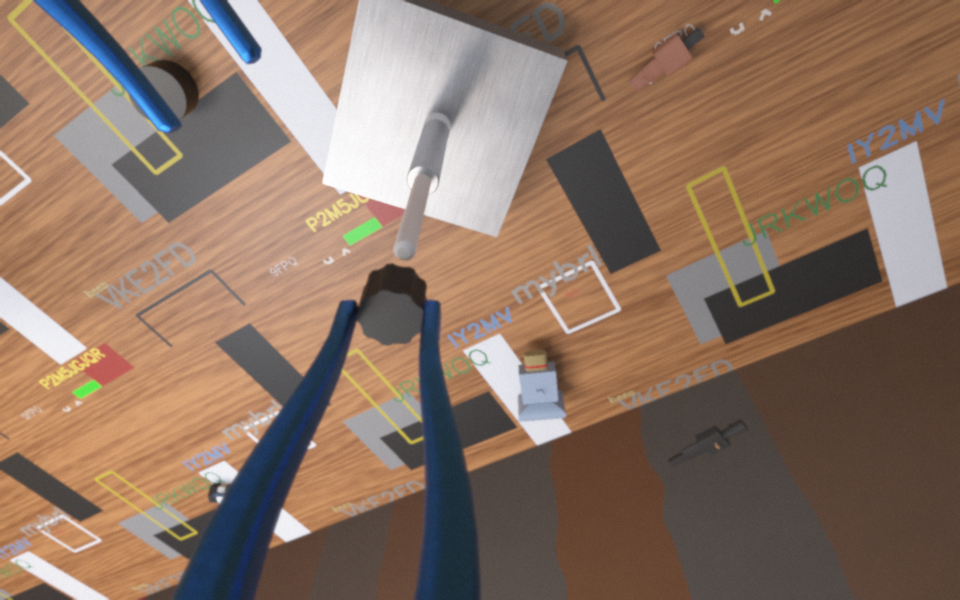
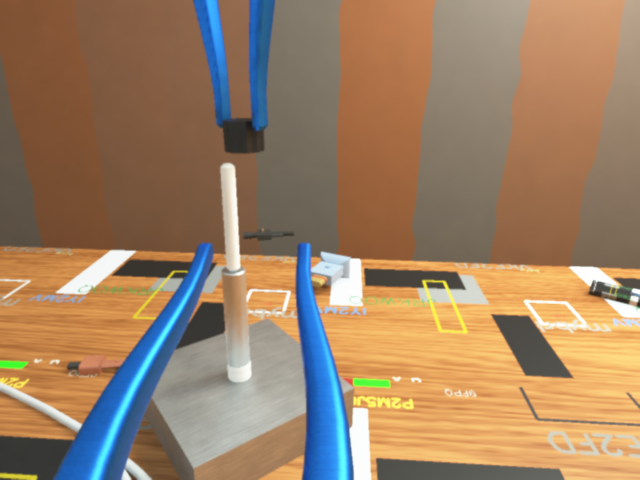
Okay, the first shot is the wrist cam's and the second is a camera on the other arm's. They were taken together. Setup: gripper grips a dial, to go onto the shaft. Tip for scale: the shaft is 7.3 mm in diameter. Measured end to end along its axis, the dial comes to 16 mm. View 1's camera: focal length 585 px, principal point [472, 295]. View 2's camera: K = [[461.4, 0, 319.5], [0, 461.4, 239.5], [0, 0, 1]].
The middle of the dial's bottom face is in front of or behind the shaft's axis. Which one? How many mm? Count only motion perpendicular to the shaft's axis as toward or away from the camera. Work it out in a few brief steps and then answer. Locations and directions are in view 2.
View 2: leading end at [244, 150], shaft at [227, 163]
View 1: leading end at [396, 290], shaft at [403, 253]
Let g be the gap along the axis, d the offset away from view 2's camera, and s the offset to the right in view 2
s ≈ 9.4 mm
In view 2 it looks 6.6 mm out along the axis: 0.98 g + 0.19 d = 6.6
In view 1 it looks 0.6 mm across the axis (right is positive): 0.88 d - 0.47 s = 0.6
Solving: g = 5.6 mm, d = 5.7 mm
So: behind, 5.7 mm

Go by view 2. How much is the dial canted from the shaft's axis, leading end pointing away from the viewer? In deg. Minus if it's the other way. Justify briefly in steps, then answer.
If it were straight, the dial would be seen about 80° from end-on
It's seen about 82° from end-on
Its rear end leans 82 - 80 = 2° away from the viewer, so its leading end points toward the viewer
So: -2

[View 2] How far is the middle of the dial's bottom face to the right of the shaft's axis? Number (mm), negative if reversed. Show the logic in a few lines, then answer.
Leading end at [244, 150], shaft at [227, 163]
Gap along the axis ≈ 5.6 mm
Pushed straight on, it lands at [245, 161]
Its miss has a component of 18.1 px to the right
Scale that way ≈ 1.94 px/mm
Offset = 18.1 / 1.94 = 9.3 mm
So: 9.3
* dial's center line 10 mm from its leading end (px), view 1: [392, 307]
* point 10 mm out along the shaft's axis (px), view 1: [399, 269]
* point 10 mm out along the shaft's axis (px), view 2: [226, 144]
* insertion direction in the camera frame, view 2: [-0.01, 0.94, 0.35]
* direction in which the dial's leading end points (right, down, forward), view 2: [0.01, 0.94, 0.33]
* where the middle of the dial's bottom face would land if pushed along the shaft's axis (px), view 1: [398, 281]
